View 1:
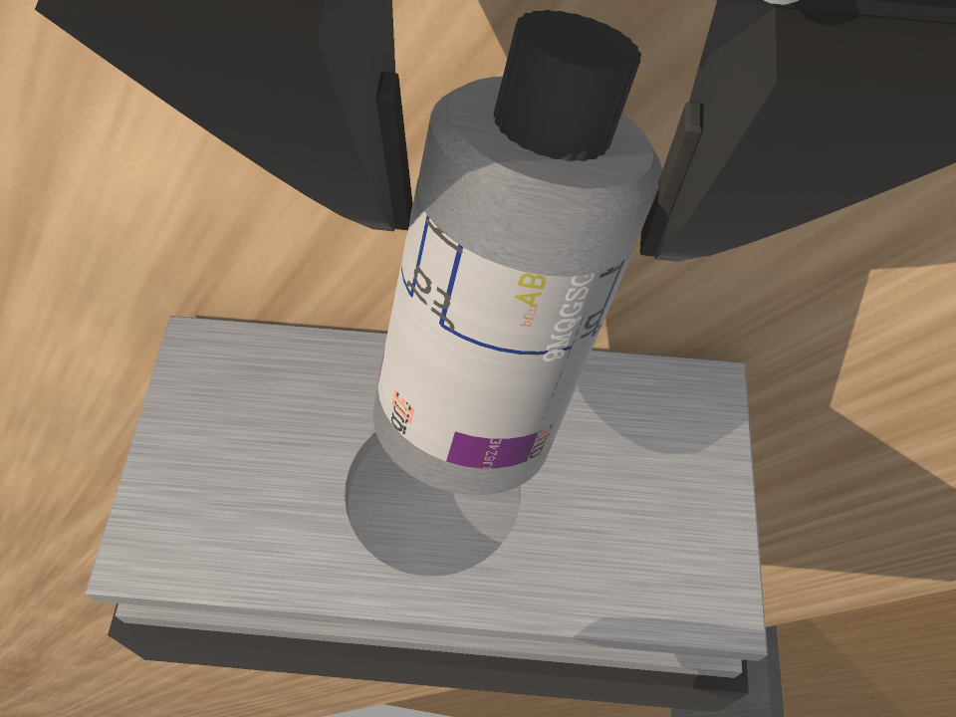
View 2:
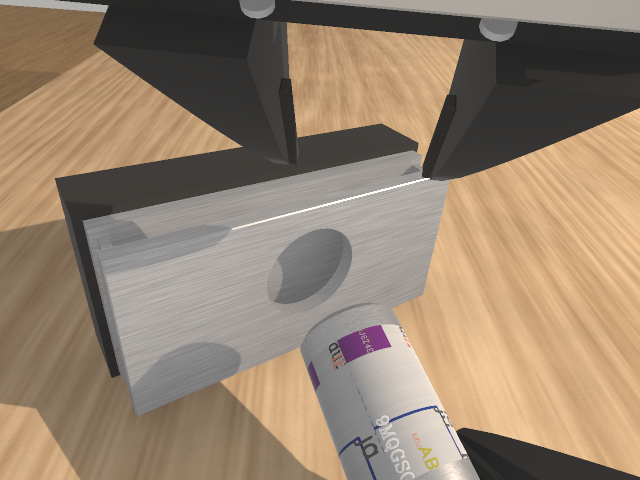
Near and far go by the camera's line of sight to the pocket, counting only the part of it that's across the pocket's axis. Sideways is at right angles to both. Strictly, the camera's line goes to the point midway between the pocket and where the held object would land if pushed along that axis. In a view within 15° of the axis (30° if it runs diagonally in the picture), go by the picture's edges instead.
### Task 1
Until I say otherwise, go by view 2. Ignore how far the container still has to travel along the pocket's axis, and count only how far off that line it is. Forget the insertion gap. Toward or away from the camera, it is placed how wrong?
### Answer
Too much toward the camera
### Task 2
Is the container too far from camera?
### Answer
No
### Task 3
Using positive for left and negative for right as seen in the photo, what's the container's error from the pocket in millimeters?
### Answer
+5 mm
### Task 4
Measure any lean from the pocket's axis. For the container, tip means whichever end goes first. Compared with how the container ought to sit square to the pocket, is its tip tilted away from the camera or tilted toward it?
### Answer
Toward it
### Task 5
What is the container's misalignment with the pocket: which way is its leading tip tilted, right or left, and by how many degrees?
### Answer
Right, 18.2 degrees
